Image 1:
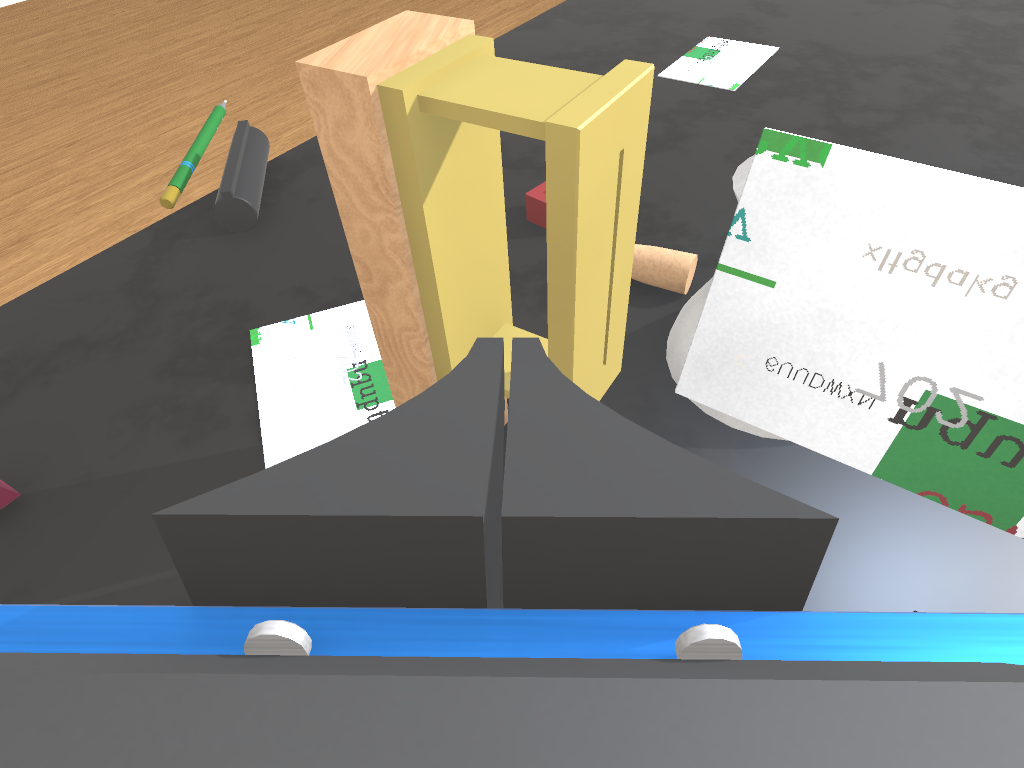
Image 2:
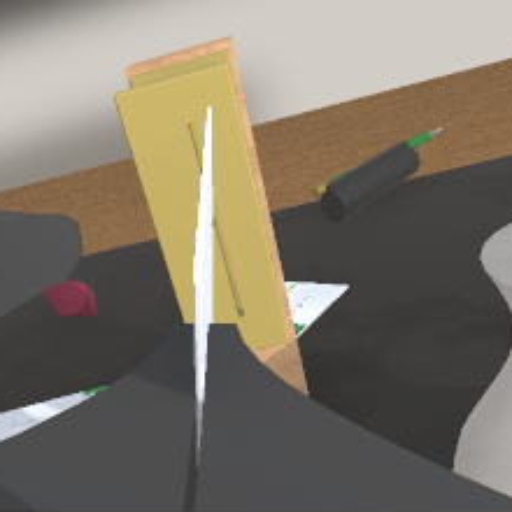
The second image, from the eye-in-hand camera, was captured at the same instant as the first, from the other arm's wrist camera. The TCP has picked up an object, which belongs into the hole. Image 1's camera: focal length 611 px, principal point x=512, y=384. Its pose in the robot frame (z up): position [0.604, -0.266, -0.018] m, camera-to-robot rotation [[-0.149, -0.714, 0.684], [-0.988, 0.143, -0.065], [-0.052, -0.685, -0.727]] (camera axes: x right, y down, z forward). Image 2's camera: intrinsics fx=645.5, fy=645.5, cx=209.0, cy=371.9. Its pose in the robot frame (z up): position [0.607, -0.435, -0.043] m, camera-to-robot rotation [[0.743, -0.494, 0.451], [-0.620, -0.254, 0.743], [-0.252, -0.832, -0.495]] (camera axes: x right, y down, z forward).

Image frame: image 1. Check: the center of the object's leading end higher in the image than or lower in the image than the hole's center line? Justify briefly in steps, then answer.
Tip at x=713, y=277, hole at x=611, y=275
Gap along the axis ≈ 20.7 mm
Pushed straight in, it lands at x=613, y=247
Its miss has a component of 27.1 px toward the top of the picture
Scale that way ≈ 4.98 px/mm
Offset = 27.1 / 4.98 = 5.4 mm
Answer: higher

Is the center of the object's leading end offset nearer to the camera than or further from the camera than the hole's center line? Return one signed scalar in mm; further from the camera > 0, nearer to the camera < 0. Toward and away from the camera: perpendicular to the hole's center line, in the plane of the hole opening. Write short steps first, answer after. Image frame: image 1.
Image 1: tip at x=713, y=277, hole at x=611, y=275
Image 2: tip at x=210, y=228, hole at x=218, y=227
Let g be the gap along the axis, d the offset away from image 1's camera, and s the offset downward in image 1
s ≈ -5.4 mm
In image 1 it looks 18.2 mm out along the axis: 0.95 g + 0.32 d + 0.01 s = 18.2
In image 2 it looks -1.9 mm across the axis (right is positive): 0.93 d - 0.38 s = -1.9
Solving: g = 20.6 mm, d = -4.2 mm
Answer: -4.2

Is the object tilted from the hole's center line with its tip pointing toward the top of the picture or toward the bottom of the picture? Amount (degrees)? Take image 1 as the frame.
2 degrees up

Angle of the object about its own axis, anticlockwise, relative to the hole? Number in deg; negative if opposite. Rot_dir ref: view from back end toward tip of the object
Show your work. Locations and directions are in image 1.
Across its tip, its midline runs from x=676, y=386 to x=761, y=136
Matched to the hole, that would run from x=687, y=370 to x=749, y=147
So it's rolled about 14° clockwise
Answer: -14

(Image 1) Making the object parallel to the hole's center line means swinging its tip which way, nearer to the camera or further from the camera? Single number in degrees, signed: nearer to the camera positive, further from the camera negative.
-1

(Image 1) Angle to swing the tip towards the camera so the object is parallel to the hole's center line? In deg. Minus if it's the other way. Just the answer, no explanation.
-1

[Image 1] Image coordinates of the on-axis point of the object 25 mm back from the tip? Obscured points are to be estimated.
x=852, y=324

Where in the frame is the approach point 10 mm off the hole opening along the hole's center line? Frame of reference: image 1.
x=656, y=289

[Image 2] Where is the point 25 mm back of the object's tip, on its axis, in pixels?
x=208, y=273

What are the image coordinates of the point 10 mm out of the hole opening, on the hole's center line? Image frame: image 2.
x=218, y=240

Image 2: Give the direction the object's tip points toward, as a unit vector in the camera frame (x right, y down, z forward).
[0.02, -0.55, 0.84]

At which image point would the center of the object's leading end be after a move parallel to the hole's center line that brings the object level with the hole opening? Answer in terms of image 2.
x=212, y=202

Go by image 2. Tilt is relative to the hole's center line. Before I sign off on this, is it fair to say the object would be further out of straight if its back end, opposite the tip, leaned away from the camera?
Yes

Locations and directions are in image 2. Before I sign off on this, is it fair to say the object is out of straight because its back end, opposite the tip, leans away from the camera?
Yes
